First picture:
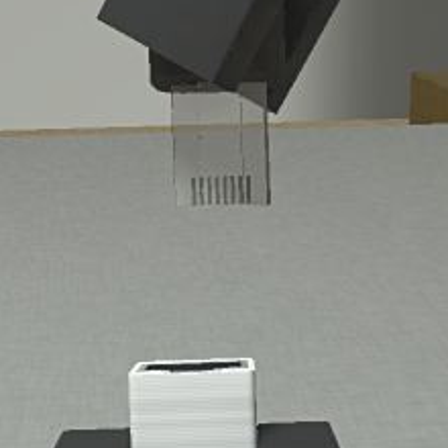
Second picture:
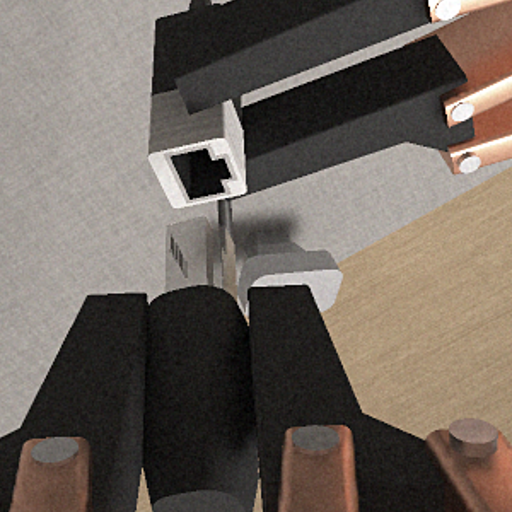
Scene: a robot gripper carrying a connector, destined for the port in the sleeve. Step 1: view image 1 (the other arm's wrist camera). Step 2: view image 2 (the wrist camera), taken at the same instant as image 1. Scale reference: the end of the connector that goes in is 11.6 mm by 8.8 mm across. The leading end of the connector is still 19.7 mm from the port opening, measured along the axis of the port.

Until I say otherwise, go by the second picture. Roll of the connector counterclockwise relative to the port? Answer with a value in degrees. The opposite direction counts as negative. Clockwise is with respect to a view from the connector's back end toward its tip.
2
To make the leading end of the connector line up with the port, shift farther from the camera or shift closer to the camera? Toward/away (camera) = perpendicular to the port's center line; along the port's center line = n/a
farther
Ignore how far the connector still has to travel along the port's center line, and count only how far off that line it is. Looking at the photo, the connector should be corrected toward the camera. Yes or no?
No
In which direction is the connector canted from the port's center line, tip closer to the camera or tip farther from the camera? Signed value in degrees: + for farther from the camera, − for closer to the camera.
0
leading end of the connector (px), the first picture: (222, 207)
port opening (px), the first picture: (193, 366)
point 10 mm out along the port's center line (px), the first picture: (190, 286)
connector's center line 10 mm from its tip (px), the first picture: (219, 126)
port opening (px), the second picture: (198, 174)
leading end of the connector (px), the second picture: (197, 241)
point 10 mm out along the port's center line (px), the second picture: (198, 215)
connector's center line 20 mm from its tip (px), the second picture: (199, 346)
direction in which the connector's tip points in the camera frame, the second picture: [-0.02, -0.70, 0.72]
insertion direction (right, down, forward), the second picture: [-0.01, -0.70, 0.71]
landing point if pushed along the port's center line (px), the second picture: (197, 156)
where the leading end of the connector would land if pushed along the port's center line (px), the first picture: (228, 366)
